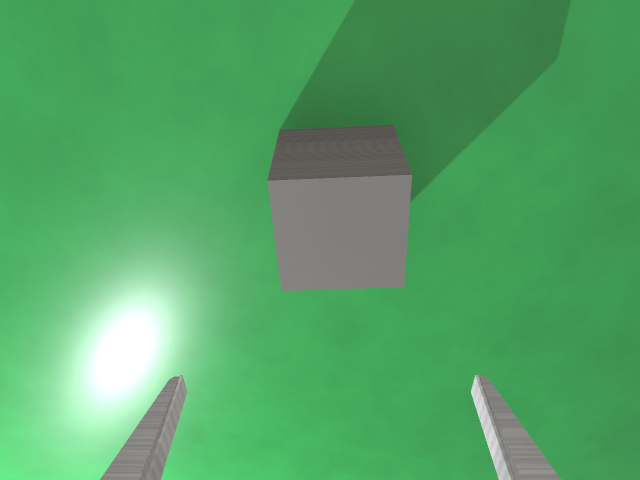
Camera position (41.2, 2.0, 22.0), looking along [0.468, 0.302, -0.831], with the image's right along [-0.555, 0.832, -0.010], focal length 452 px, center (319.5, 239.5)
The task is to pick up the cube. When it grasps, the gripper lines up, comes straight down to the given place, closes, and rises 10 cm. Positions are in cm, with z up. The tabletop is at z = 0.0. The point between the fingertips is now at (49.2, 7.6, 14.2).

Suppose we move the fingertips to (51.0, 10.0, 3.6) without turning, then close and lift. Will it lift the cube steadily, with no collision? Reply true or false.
true
